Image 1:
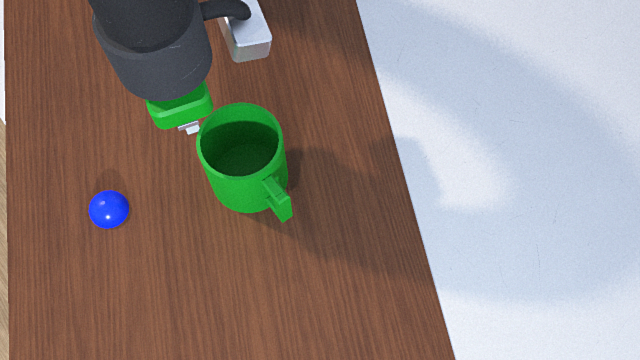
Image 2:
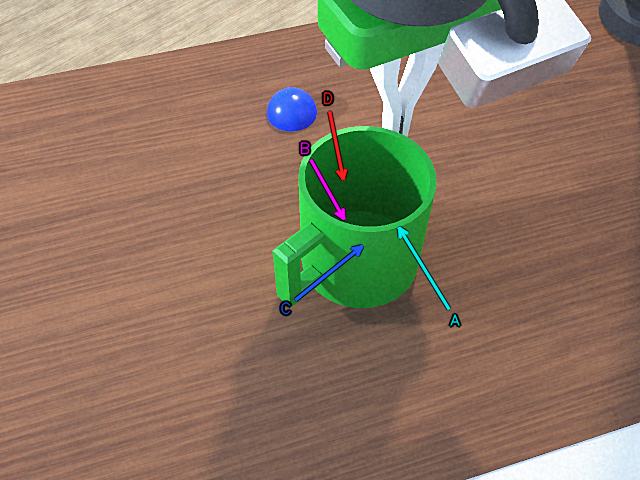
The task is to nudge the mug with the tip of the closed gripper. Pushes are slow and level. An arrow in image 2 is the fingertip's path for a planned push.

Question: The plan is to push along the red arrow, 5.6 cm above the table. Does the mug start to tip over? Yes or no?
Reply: No
